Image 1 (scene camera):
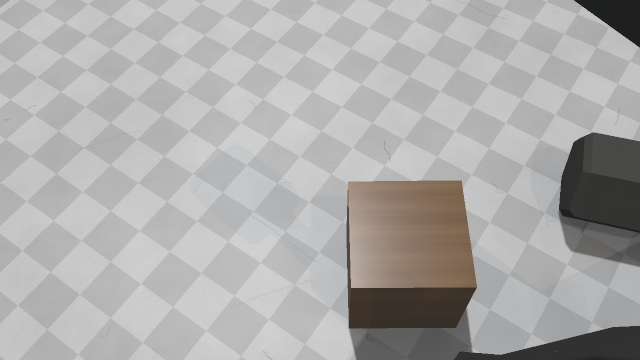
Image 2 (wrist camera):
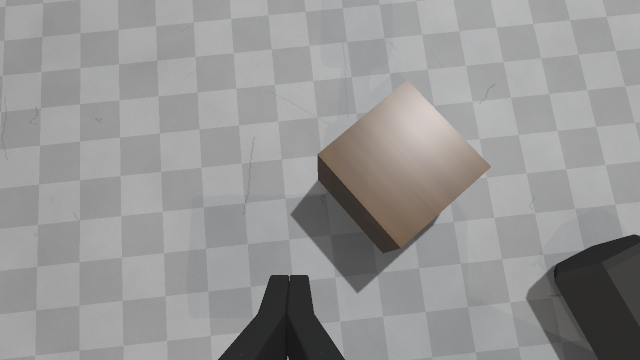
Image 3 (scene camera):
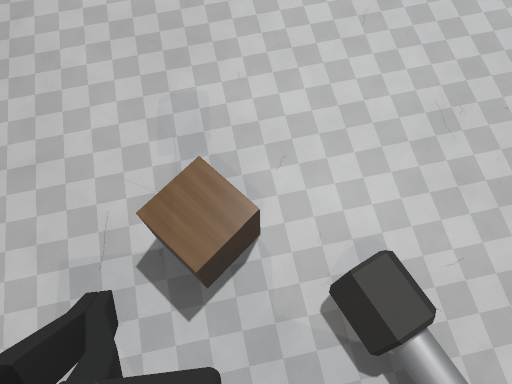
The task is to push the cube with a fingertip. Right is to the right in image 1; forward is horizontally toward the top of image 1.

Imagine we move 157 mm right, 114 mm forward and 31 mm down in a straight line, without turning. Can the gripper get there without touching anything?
Yes
